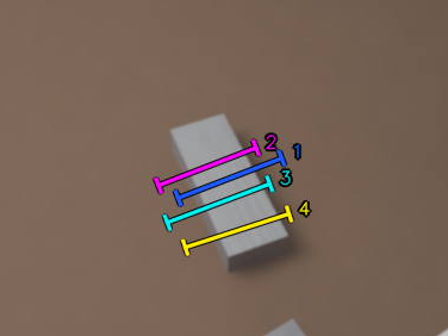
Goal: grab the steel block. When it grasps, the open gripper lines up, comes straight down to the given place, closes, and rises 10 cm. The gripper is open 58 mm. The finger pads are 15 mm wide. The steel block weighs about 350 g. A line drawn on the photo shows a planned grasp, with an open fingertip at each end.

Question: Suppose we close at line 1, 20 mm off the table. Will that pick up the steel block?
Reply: No
